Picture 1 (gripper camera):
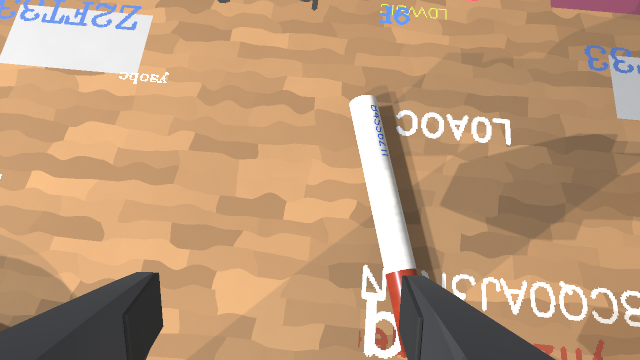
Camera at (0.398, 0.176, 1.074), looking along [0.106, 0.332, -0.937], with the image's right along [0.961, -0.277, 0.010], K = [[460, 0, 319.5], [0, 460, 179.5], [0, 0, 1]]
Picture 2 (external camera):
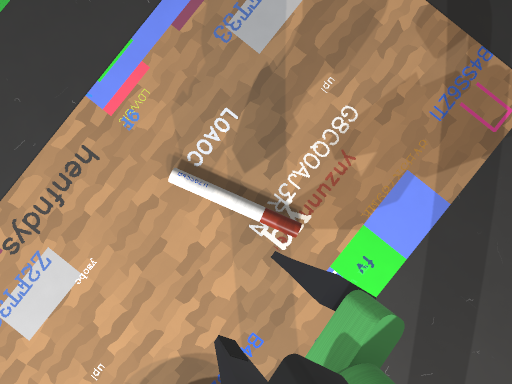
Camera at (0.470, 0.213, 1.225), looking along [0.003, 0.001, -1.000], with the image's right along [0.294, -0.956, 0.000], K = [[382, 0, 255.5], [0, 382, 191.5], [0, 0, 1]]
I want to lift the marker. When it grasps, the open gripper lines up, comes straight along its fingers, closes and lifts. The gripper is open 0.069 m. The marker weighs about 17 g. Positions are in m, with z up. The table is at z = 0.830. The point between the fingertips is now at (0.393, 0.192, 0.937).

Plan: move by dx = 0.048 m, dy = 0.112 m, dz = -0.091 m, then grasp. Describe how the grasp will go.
It slips out of the fingers as they lift.

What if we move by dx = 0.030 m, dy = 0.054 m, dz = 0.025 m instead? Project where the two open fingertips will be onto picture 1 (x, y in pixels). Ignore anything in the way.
(209, 74) and (451, 78)

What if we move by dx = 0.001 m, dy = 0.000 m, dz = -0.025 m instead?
(187, 306) and (390, 308)

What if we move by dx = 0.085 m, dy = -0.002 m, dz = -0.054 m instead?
(406, 260) and (572, 263)

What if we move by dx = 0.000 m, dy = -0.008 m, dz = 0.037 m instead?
(112, 317) and (442, 321)

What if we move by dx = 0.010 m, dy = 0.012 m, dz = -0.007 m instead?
(192, 254) and (412, 256)
